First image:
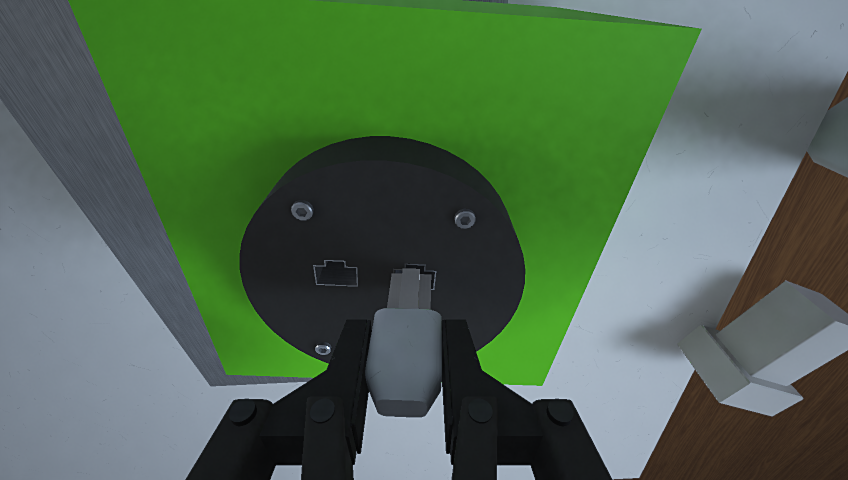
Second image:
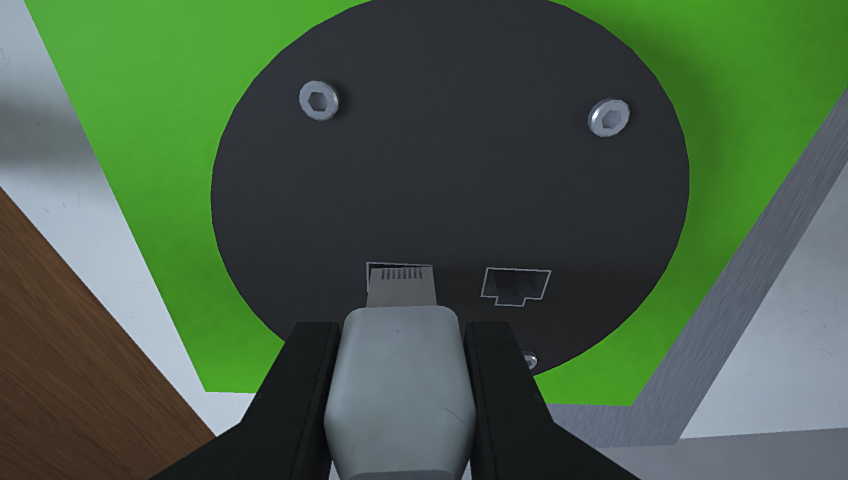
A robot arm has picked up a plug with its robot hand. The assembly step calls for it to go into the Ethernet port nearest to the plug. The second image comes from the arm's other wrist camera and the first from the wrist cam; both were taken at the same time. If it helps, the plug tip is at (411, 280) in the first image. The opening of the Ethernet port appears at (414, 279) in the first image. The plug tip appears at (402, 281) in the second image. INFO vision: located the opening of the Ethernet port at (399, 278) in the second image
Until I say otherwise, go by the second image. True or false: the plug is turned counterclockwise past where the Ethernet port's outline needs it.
True
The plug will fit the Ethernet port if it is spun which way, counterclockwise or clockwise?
clockwise
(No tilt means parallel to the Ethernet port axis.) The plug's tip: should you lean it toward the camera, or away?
toward
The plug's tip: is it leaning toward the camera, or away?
away
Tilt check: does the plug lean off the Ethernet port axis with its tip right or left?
left
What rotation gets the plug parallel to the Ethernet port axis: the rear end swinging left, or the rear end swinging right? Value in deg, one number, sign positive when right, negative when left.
-2
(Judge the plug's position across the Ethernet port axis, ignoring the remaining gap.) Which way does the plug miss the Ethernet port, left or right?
right
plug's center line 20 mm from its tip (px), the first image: (407, 339)
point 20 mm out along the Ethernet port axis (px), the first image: (413, 332)
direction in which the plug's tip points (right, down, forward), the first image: [0.04, -0.64, 0.76]
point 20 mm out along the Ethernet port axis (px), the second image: (392, 365)
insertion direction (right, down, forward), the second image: [0.00, -0.55, 0.84]
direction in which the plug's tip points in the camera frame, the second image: [-0.04, -0.47, 0.88]
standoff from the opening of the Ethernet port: 0.7 mm
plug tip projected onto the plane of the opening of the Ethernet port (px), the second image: (402, 278)
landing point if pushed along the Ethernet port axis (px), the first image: (411, 279)
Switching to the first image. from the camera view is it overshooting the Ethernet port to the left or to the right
to the left
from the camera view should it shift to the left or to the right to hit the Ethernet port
to the right
